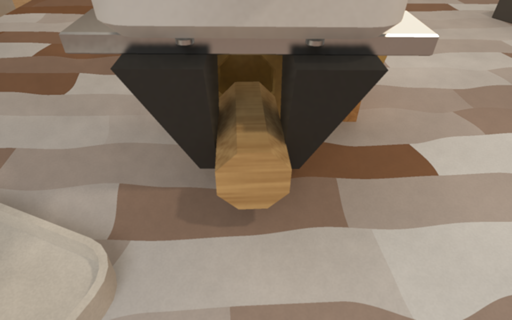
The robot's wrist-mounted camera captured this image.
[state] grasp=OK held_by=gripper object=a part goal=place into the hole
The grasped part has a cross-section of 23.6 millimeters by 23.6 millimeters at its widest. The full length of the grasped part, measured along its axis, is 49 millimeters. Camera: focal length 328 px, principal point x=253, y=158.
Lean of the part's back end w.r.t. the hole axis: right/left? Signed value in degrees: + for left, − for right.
-3
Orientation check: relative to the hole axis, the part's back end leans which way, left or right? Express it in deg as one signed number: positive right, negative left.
3
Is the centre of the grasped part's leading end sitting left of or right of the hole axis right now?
Right
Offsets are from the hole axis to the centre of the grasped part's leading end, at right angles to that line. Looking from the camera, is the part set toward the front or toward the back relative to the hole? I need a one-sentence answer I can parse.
It is set toward the back.
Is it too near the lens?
No
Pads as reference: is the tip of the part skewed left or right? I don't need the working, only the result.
Left
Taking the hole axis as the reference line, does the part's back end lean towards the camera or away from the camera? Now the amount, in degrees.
1 degree towards
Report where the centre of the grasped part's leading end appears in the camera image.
x=247, y=107
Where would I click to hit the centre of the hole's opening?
x=245, y=81
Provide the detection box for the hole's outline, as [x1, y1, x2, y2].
[216, 54, 273, 105]
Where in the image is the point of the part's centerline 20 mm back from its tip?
x=249, y=132
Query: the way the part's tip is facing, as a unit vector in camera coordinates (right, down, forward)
[-0.05, -0.61, 0.79]
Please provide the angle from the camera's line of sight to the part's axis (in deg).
29
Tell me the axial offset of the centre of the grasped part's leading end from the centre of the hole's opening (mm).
9
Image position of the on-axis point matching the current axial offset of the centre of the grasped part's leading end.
x=245, y=90
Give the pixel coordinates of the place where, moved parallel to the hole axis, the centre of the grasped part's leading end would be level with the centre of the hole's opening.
x=247, y=97
